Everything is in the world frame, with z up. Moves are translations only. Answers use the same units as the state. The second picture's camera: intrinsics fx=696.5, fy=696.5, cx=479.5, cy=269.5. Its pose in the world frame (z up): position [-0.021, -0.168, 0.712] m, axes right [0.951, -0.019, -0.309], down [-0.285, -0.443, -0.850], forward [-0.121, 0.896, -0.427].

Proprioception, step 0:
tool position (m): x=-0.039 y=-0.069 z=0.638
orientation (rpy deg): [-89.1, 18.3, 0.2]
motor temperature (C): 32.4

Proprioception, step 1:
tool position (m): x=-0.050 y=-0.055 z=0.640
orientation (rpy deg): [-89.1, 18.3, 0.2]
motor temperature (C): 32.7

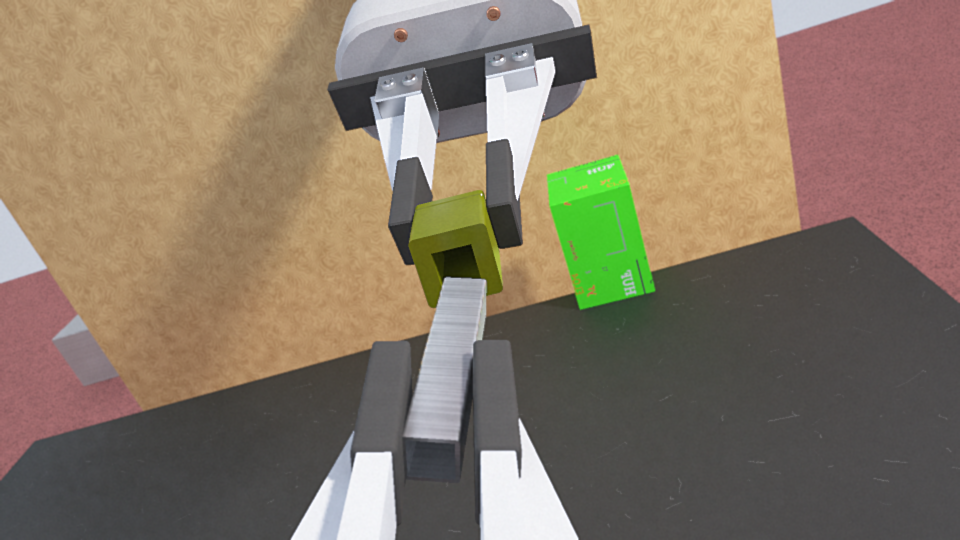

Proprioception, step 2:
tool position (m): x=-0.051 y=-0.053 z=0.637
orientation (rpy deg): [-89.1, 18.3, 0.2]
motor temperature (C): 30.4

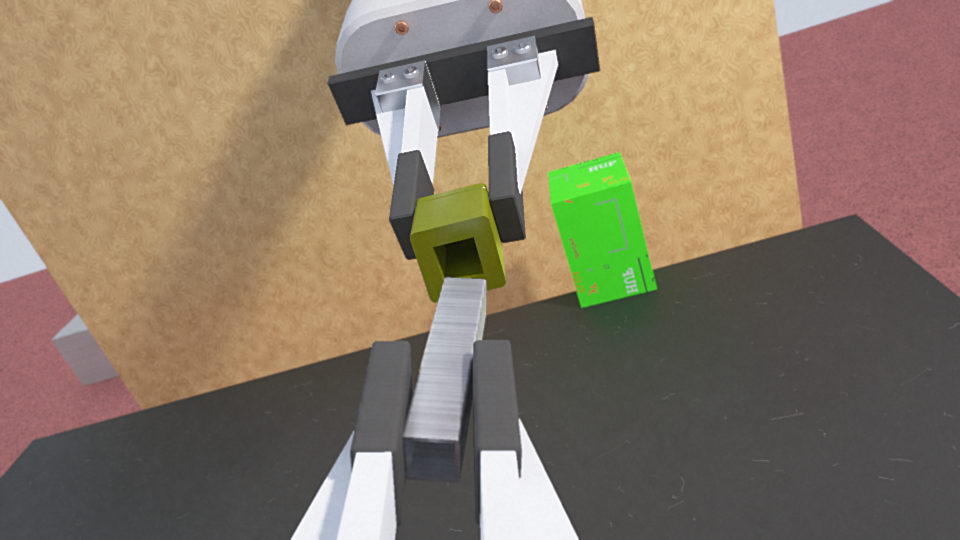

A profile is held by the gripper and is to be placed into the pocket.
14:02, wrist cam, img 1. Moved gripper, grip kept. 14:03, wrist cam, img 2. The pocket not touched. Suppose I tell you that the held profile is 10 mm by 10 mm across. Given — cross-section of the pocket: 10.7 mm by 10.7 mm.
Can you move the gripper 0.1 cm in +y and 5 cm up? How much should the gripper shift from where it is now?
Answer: x=0.000 y=0.001 z=0.050

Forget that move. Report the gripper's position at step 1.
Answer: x=-0.050 y=-0.055 z=0.640

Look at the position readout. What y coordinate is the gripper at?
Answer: -0.053 m
